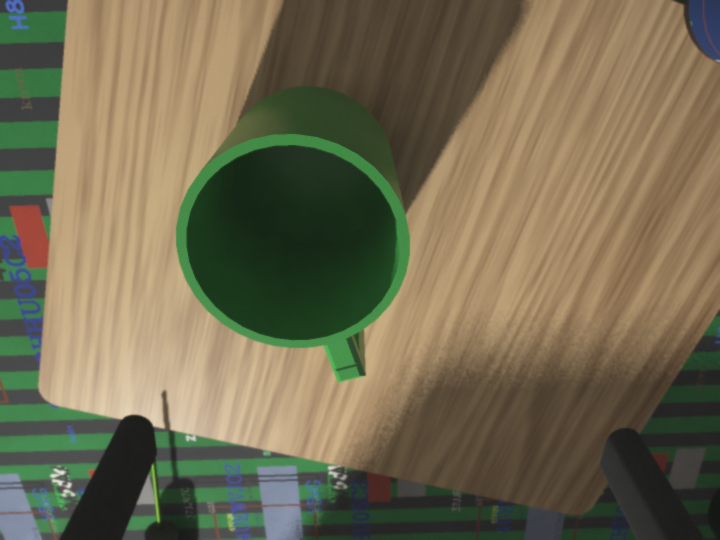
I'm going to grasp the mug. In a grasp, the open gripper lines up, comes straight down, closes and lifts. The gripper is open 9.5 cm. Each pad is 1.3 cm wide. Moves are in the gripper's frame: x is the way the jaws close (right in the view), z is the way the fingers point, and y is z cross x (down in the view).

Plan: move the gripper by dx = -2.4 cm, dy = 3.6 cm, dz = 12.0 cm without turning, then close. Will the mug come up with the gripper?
Yes

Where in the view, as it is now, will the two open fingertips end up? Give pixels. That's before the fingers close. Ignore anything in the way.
[191, 303] and [419, 310]
